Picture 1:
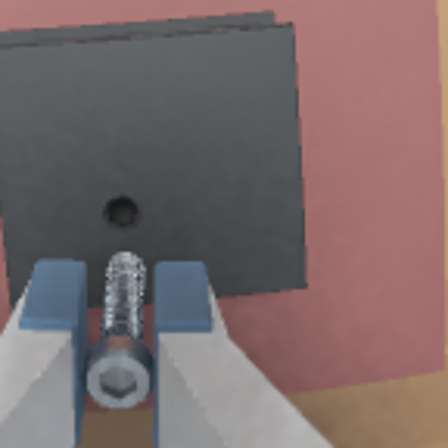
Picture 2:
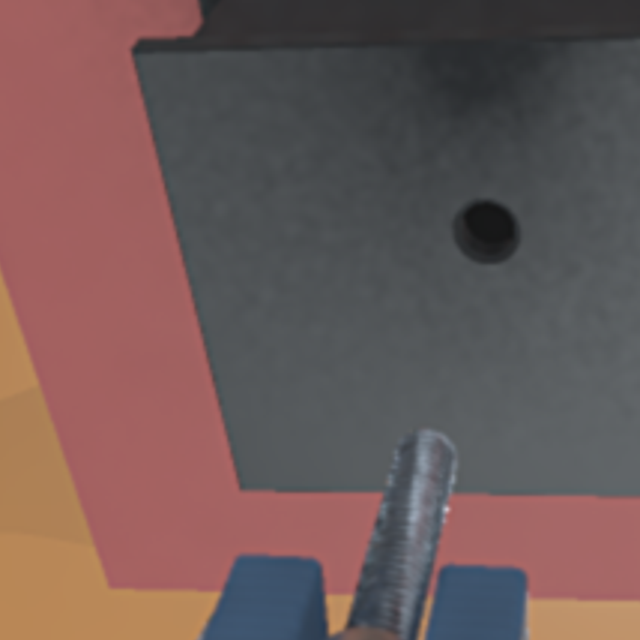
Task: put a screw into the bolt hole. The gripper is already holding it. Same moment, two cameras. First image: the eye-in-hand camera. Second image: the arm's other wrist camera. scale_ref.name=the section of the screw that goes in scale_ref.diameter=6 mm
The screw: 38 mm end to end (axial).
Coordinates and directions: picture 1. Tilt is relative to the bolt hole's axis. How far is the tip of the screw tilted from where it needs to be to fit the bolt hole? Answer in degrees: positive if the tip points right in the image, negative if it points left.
+3°

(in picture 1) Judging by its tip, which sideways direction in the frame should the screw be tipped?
Left

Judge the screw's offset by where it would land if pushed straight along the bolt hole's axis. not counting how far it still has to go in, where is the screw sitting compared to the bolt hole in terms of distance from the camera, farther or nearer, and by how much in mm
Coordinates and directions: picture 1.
nearer, 2.9 mm

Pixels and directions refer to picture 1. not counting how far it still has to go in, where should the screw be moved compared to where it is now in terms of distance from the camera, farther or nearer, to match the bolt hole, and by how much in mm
farther, 2.9 mm

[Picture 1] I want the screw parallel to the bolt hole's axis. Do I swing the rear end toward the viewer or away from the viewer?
Toward

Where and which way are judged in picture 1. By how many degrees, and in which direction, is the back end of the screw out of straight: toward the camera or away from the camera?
4°, away from the camera
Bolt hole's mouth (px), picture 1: (122,213)
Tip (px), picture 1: (126,267)
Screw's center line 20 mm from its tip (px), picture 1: (122,321)
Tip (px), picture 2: (426,454)
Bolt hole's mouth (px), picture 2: (486,232)
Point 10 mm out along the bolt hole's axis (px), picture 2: (473,273)
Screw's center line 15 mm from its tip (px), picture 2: (404,542)
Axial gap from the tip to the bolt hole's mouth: 40.5 mm
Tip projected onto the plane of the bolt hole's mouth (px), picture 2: (488,256)
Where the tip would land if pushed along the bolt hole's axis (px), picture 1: (121,199)

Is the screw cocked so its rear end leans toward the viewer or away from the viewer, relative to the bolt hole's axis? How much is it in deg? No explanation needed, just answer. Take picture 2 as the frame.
Toward, 5°

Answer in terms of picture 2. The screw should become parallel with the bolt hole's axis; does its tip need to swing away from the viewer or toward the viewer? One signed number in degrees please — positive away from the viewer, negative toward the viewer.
-5
